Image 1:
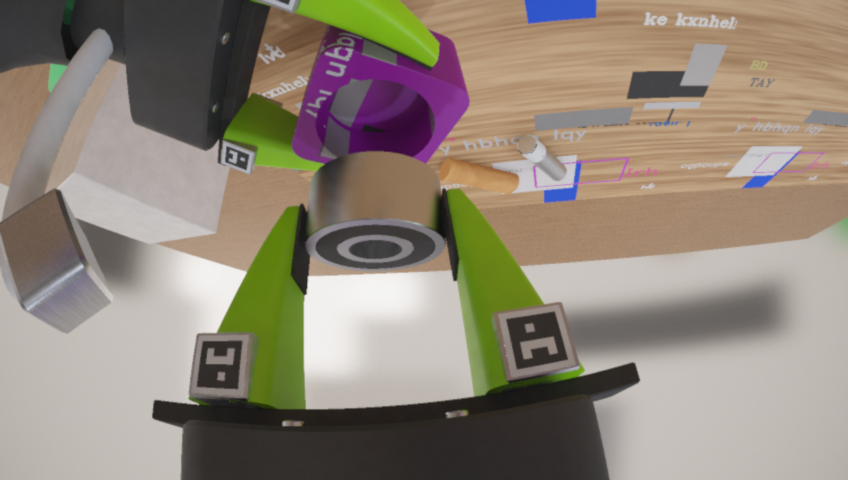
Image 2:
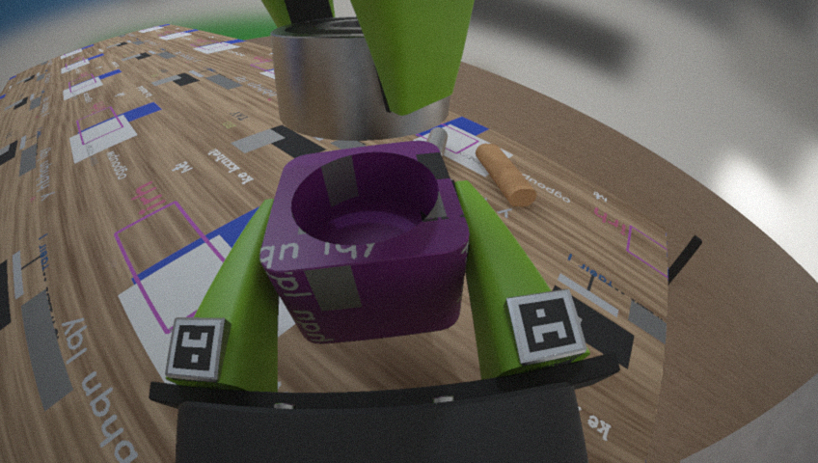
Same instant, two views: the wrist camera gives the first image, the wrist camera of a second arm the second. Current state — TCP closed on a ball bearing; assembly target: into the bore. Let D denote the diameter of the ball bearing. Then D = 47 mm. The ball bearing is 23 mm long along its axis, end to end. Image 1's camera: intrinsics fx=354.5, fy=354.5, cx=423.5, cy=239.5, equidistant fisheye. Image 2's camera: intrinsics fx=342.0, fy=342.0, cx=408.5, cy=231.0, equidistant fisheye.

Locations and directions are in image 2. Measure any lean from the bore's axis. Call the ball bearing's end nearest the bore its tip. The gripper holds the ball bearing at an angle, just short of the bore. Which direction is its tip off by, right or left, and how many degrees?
Left, 6 degrees

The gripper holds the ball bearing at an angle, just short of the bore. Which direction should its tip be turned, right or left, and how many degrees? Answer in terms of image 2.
Right, 6 degrees

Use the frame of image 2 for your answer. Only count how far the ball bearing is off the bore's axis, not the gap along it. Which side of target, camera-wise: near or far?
Far.

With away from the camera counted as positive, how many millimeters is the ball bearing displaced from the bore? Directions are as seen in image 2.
1.7 mm

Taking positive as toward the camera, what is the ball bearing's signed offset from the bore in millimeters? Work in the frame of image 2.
-1.7 mm

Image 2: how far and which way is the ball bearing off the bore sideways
4.0 mm right

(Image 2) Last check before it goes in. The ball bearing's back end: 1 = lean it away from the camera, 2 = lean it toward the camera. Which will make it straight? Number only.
2
